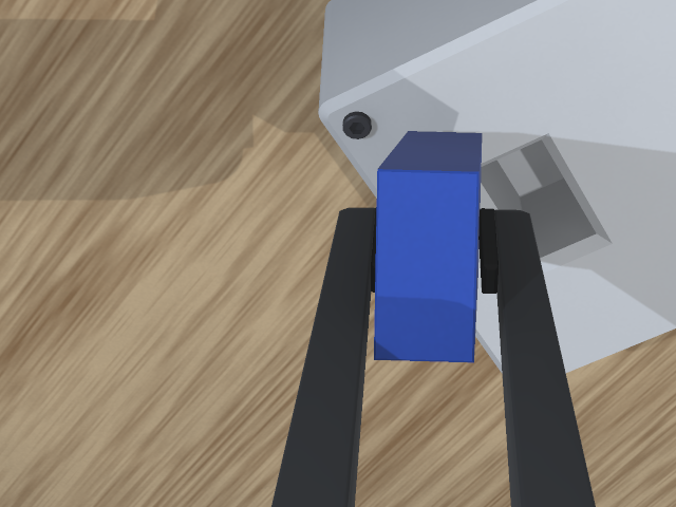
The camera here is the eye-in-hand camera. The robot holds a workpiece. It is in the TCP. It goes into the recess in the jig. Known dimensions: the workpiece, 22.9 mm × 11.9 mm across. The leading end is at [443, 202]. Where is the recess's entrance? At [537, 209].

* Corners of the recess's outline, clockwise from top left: [473, 177], [542, 146], [598, 240], [532, 268]
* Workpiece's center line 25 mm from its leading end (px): [436, 228]
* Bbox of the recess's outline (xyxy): [473, 146, 598, 268]
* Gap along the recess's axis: 12.7 mm
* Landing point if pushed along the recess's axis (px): [439, 156]
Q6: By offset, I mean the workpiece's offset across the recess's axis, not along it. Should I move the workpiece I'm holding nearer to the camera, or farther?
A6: I should move it farther.
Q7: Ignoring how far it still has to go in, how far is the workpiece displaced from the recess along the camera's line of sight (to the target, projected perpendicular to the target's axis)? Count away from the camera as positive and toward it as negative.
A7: -14.5 mm
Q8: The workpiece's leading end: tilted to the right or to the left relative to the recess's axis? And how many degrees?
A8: 1.1° right
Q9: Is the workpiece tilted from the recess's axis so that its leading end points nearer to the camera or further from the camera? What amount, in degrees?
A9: 29.7° further
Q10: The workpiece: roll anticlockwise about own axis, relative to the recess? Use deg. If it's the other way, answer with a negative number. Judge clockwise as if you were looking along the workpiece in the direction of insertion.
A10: -29.1
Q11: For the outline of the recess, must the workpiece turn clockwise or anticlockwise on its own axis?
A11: Anticlockwise
